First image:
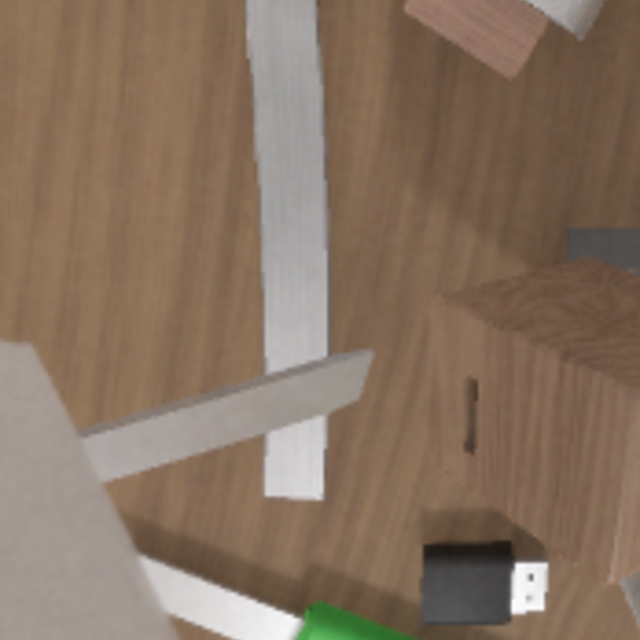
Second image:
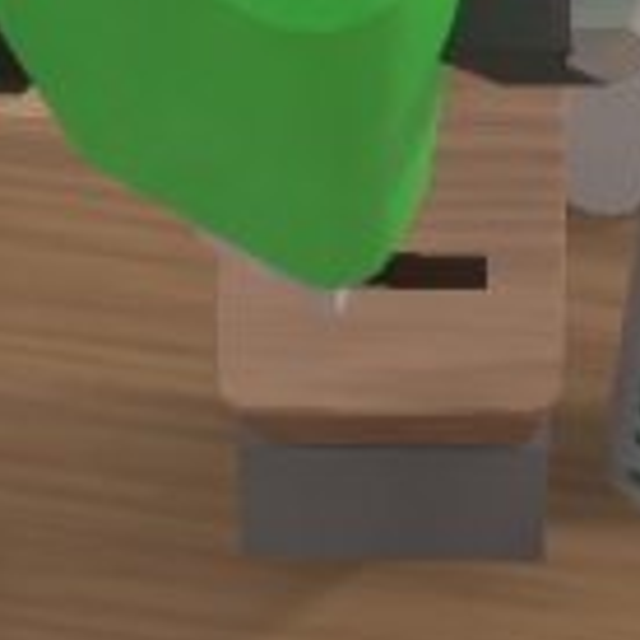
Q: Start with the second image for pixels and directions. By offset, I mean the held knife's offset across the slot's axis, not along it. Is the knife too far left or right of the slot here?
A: left
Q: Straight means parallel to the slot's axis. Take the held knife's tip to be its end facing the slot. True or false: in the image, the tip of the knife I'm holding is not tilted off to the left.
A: False
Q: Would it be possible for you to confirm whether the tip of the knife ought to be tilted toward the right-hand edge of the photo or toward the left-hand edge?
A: It ought to be tilted toward the right-hand edge.
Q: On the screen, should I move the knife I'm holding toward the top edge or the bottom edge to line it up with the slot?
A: top
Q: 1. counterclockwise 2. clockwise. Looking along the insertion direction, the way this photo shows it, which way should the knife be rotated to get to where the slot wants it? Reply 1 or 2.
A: 1
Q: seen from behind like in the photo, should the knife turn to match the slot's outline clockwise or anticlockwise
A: anticlockwise
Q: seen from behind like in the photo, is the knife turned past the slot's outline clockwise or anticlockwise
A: clockwise
